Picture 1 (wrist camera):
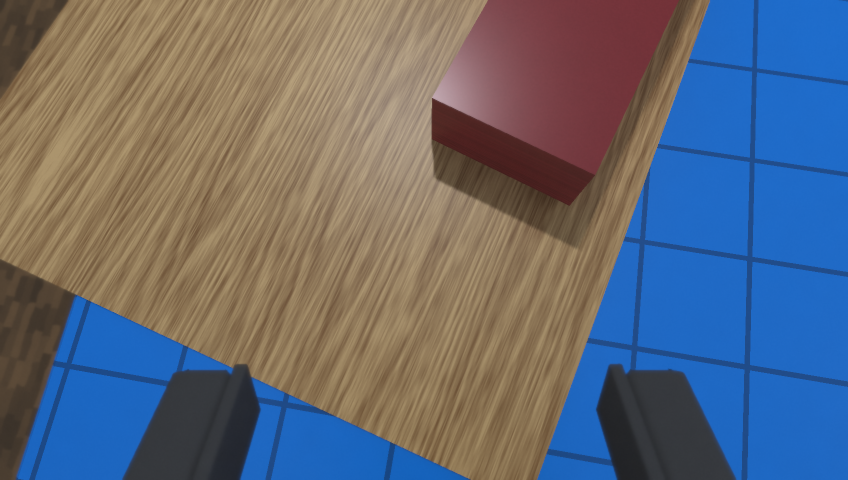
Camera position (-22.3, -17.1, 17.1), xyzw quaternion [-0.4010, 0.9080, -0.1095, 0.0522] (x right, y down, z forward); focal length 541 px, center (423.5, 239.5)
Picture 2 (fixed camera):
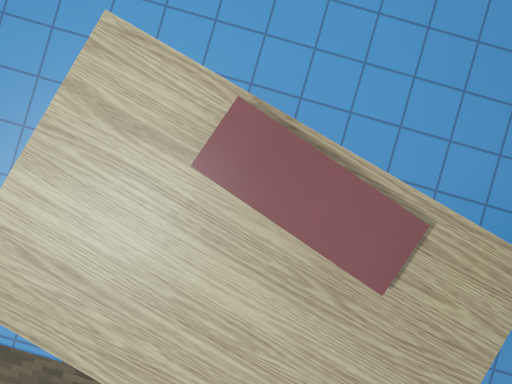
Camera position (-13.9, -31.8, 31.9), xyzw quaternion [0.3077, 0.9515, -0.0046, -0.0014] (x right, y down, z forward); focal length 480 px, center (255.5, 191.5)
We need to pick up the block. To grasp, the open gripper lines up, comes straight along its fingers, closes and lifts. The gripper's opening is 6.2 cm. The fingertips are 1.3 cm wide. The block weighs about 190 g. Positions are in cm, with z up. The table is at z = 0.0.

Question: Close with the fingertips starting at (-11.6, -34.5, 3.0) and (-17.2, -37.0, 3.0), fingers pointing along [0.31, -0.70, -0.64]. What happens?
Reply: It's held firmly, and lifts cleanly.
